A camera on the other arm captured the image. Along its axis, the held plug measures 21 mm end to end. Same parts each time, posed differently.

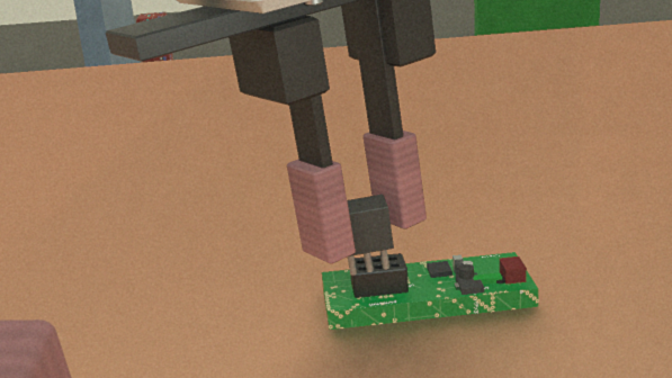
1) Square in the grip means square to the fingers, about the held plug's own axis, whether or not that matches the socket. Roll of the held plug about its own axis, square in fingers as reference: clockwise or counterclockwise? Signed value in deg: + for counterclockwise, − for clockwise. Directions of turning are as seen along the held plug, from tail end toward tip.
-32

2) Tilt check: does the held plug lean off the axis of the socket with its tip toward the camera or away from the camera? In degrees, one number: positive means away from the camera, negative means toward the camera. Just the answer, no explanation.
1
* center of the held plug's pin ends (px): (369, 267)
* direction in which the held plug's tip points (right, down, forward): [0.14, 0.91, 0.39]

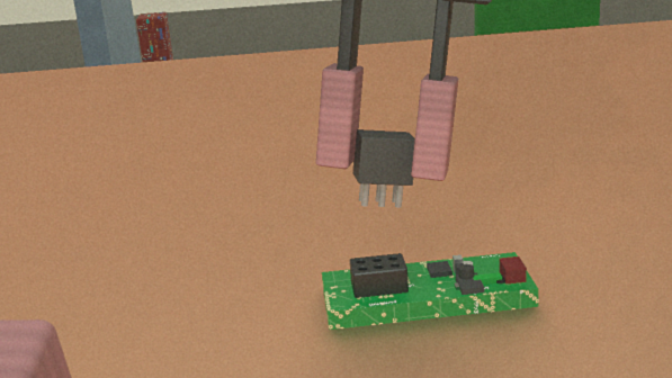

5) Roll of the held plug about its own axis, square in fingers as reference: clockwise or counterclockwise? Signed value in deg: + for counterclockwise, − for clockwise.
19

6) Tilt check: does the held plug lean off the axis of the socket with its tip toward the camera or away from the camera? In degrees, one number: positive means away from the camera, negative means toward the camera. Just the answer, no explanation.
-6
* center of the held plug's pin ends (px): (380, 203)
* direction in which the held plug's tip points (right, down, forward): [-0.09, 0.96, 0.28]

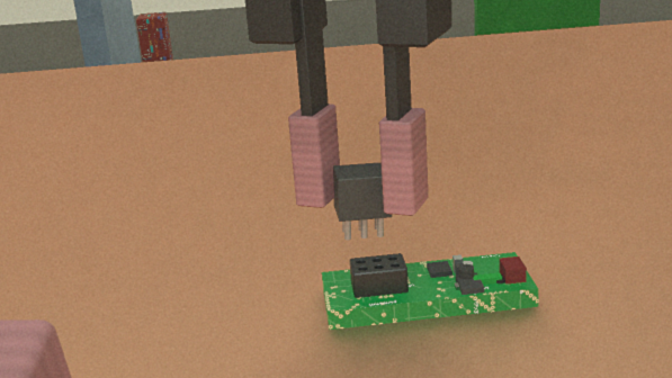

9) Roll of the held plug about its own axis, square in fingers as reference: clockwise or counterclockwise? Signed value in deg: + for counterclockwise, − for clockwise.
30

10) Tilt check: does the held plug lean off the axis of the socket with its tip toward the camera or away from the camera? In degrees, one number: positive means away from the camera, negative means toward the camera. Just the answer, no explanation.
3
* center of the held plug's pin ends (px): (362, 233)
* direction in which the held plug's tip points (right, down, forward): [0.00, 0.90, 0.43]

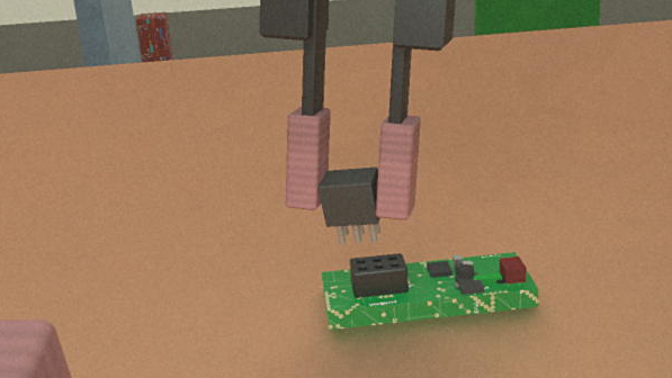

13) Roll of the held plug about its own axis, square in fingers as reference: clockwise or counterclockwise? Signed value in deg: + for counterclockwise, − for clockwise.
1

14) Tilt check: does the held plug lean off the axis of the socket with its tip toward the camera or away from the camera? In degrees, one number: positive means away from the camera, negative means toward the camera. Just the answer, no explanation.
5
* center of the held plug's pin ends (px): (360, 237)
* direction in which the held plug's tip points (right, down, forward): [0.16, 0.87, 0.46]

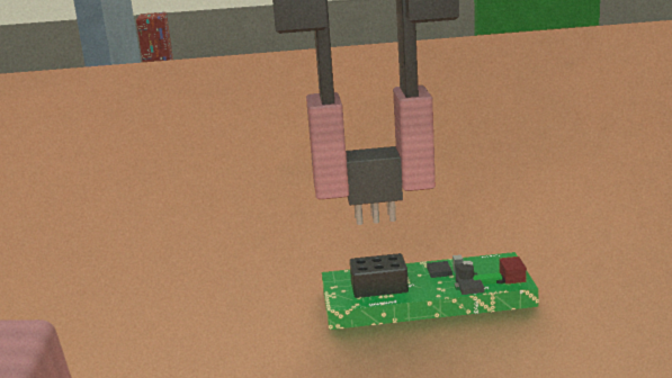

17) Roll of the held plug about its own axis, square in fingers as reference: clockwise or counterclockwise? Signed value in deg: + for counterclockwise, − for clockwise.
0

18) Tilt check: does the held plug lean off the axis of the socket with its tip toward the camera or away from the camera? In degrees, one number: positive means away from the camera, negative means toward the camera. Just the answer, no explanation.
0
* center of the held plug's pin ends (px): (375, 218)
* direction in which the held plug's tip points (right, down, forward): [0.05, 0.92, 0.38]

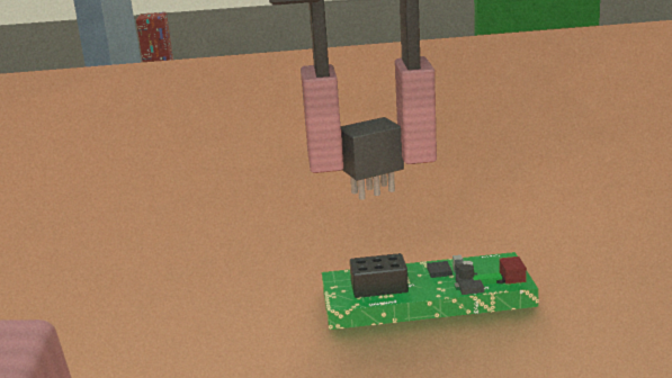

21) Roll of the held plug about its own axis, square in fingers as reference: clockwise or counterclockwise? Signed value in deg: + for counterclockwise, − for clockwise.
20

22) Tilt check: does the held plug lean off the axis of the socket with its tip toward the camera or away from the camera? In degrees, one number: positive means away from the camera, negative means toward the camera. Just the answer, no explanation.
3
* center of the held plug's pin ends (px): (373, 191)
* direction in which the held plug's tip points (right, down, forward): [0.05, 0.91, 0.42]

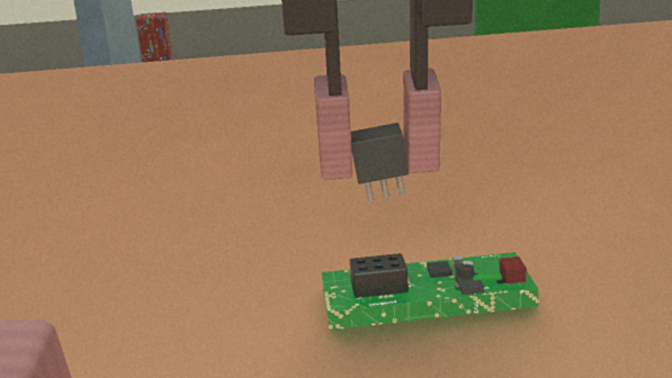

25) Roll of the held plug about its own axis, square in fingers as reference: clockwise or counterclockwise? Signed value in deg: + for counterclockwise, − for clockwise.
0

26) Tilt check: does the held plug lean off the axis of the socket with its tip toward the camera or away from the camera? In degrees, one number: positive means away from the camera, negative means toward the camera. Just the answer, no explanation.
3
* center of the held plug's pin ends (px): (385, 193)
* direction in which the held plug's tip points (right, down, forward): [0.16, 0.89, 0.42]

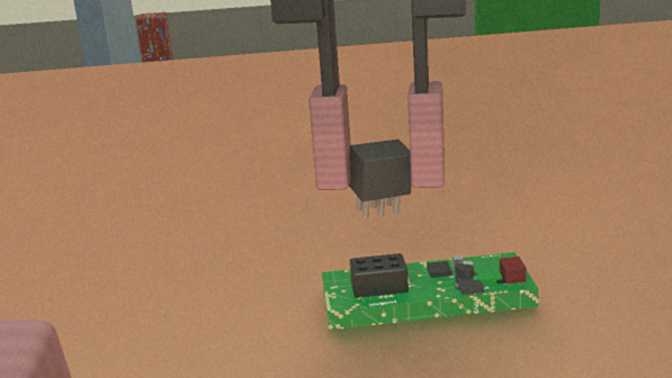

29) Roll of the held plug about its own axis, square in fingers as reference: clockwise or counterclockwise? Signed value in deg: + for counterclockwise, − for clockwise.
28

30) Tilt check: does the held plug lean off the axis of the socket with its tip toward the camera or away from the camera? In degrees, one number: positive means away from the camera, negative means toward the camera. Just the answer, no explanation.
8
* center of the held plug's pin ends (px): (377, 210)
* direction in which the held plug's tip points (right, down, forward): [-0.07, 0.86, 0.50]
